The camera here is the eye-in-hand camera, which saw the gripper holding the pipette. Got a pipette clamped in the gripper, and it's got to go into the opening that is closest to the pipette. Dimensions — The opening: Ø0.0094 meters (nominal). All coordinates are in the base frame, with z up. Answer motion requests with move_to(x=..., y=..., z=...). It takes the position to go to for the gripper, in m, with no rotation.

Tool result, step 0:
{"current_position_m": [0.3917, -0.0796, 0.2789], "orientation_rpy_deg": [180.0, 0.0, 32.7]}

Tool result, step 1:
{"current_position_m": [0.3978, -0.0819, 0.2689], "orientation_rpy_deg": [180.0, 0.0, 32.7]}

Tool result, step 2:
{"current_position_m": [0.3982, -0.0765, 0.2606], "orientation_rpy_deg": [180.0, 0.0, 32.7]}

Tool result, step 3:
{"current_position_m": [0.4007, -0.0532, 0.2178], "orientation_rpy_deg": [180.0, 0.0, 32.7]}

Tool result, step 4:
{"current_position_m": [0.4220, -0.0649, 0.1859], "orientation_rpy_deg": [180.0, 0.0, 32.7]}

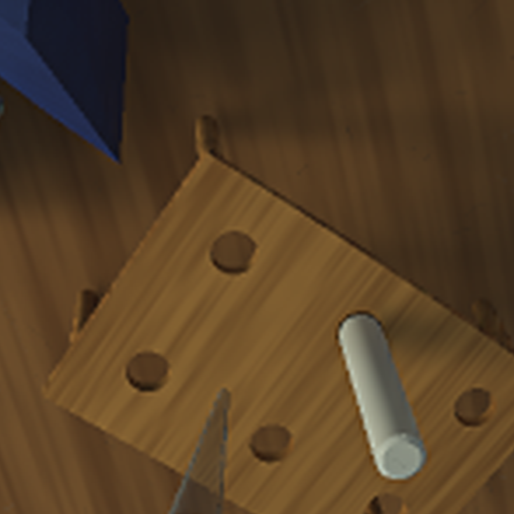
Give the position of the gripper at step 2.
[0.3982, -0.0765, 0.2606]
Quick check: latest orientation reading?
[180.0, 0.0, 32.7]
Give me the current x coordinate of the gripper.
0.4220 m
